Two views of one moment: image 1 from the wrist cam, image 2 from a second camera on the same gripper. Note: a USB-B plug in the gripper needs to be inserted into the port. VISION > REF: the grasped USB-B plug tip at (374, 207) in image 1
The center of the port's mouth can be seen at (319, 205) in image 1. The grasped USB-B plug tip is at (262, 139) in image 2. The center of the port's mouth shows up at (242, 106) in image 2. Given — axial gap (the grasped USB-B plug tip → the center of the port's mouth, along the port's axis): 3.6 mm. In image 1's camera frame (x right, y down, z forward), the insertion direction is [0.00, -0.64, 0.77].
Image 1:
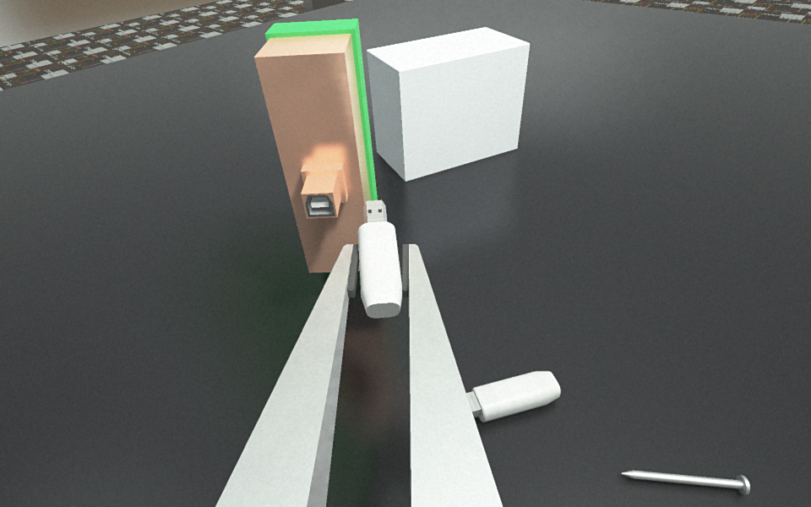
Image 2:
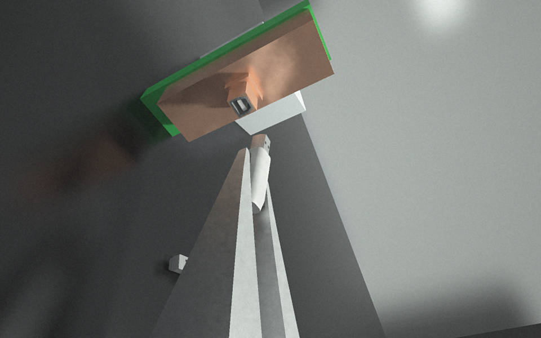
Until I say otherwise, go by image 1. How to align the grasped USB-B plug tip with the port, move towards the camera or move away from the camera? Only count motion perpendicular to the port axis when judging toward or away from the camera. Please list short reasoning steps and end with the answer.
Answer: Image 1: leading end at (374, 207), port at (319, 205)
Image 2: leading end at (262, 139), port at (242, 106)
Let g be the gap along the axis, d the offset away from image 1's camera, and s the offset to the right in image 1
s ≈ 19.8 mm
In image 1 it looks -4.7 mm out along the axis: 0.58 g + 0.81 d - 0.08 s = -4.7
In image 2 it looks 13.6 mm across the axis (right is positive): -0.92 d + 0.38 s = 13.6
Solving: g = 3.9 mm, d = -6.6 mm
Answer: away
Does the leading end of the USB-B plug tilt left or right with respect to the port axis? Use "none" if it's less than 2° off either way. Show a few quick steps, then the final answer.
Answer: Leading end at (374, 207)
30 mm back along its center line: (380, 272)
If it were straight, that would be at (369, 261)
The difference has a component of 13.3 px right
At about 3.16 px/mm, that's 13.3 / 3.16 = 4.2 mm
Its rear end leans asin(4.2 / 30) = 8° that way, so its leading end points left
Answer: left
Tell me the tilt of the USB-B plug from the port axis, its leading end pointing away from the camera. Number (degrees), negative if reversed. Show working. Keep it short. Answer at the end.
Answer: Leading end at (374, 207)
30 mm back along its center line: (380, 272)
If it were straight, that would be at (369, 261)
The difference has a component of 9.8 px away from the camera
At about 2.37 px/mm, that's 9.8 / 2.37 = 4.1 mm
Its rear end leans asin(4.1 / 30) = 8° that way, so its leading end points towards the camera
Answer: -8
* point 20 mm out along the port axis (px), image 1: (310, 239)
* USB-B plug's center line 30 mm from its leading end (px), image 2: (254, 182)
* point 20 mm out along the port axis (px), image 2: (238, 126)
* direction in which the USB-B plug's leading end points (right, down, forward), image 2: [0.11, -0.76, 0.65]
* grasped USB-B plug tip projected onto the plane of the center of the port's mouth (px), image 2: (262, 135)
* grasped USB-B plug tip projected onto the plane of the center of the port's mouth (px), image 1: (374, 201)
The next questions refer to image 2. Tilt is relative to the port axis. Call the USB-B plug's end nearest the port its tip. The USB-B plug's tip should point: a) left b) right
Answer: a
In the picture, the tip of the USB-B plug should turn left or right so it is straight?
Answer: left
